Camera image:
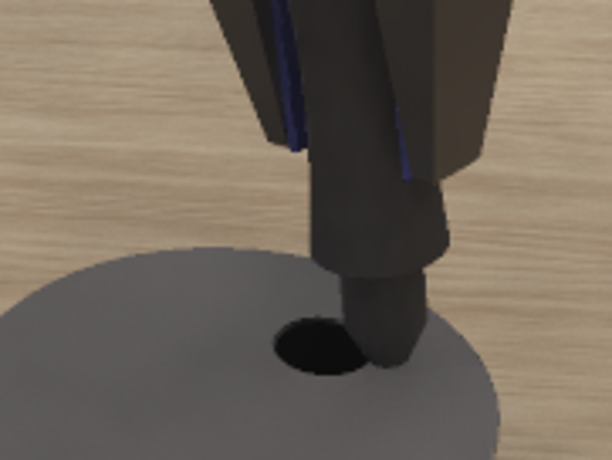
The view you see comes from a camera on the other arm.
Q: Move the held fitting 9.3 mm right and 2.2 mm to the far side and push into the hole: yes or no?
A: No. That move goes the wrong way. Tilt the held fitting's back end 9° right and 4° to the near side, pivoting on its leading end. Move the held fitting 9.3 mm left and 2.2 mm to the far side. Then push it straight in.
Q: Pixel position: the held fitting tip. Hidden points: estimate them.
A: (388, 357)
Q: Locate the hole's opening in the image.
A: (323, 345)
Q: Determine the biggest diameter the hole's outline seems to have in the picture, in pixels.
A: 94 px
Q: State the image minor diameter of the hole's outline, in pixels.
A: 54 px
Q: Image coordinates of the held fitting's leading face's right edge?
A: (409, 356)
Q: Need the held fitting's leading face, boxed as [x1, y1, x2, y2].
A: [368, 347, 409, 367]
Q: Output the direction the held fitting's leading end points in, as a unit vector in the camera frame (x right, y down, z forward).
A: [0.09, 0.85, 0.51]
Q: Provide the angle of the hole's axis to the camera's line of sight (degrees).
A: 55°
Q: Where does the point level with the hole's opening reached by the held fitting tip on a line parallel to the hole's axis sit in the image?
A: (388, 360)
